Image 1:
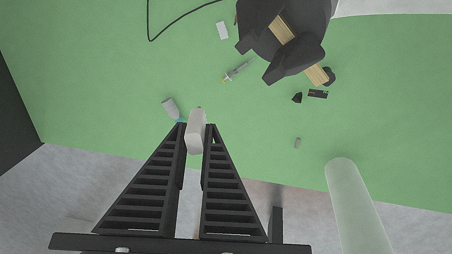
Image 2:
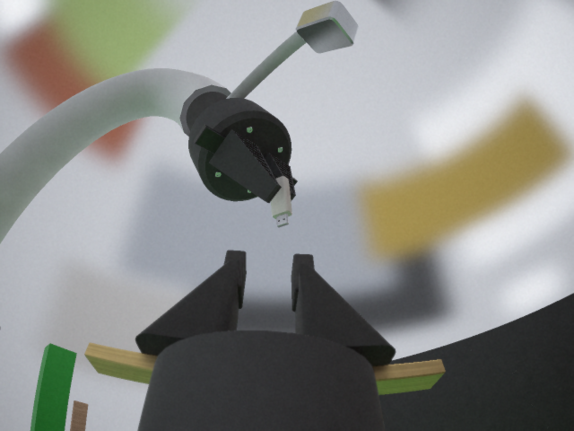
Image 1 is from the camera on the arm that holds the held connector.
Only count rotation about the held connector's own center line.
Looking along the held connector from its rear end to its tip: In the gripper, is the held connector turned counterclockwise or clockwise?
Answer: Counterclockwise

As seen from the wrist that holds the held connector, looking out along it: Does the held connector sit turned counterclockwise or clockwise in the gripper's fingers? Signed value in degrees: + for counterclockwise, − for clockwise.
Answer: +11.6
